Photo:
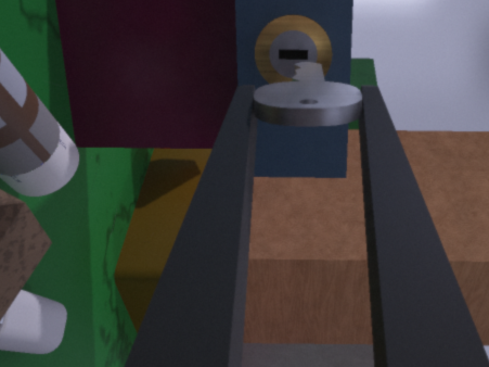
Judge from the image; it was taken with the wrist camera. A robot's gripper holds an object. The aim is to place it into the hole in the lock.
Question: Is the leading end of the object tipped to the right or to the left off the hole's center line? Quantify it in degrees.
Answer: left, 1 degree
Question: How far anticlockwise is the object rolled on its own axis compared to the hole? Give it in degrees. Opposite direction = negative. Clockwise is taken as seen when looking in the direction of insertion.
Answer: 1
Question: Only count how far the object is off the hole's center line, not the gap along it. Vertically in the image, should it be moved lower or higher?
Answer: Higher
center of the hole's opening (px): [293, 54]
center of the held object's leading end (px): [305, 66]
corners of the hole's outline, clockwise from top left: [278, 49], [308, 49], [308, 59], [278, 59]
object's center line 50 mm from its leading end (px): [308, 116]
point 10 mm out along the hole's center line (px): [292, 60]
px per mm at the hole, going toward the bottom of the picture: 3.2
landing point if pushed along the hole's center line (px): [305, 61]
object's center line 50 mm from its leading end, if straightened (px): [304, 116]
